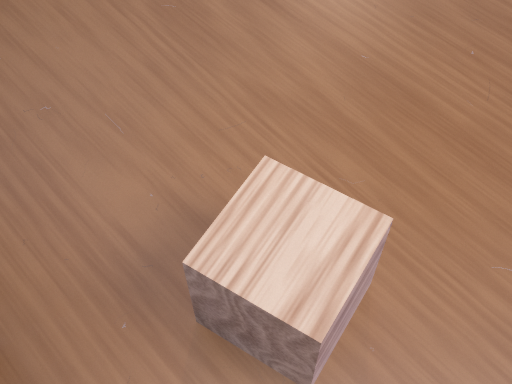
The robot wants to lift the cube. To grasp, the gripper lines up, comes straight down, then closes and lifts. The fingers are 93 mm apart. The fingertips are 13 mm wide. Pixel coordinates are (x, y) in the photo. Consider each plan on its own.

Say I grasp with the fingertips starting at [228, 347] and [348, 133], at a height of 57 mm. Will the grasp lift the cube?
No

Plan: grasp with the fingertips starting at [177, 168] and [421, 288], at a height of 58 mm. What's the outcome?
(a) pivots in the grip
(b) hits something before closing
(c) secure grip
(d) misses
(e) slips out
d

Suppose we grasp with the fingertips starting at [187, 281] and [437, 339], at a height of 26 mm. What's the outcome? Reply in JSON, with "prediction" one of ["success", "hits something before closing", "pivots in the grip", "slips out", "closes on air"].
{"prediction": "success"}

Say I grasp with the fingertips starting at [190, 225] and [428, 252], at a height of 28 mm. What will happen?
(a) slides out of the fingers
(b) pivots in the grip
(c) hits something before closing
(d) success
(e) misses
d

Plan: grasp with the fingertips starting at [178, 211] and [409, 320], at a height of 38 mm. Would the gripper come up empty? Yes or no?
No

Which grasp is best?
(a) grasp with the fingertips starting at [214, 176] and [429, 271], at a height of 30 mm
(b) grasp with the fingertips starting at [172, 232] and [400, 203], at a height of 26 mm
(a)

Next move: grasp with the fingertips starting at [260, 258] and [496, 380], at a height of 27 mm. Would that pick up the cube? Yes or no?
No

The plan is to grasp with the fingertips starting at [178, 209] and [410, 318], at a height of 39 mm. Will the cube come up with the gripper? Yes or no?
Yes
